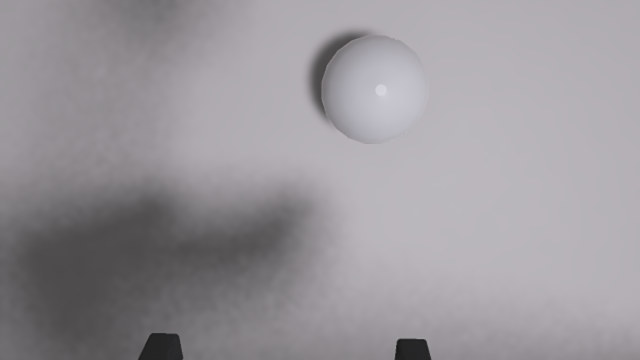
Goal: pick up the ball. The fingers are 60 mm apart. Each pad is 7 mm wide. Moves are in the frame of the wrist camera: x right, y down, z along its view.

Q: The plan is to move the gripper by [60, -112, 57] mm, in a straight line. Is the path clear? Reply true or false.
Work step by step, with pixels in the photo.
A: Path of the gripper's tip: [288, 348] to [443, 24]
Height above the table: 138 mm to 59 mm
Nothing is in the way.
Answer: true

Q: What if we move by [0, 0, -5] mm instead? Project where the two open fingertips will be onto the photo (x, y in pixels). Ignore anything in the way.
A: [175, 353] and [398, 358]

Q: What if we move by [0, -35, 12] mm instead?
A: [194, 219] and [388, 222]

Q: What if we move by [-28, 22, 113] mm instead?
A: [199, 305] and [307, 307]

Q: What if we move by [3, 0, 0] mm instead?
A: [190, 346] and [404, 350]
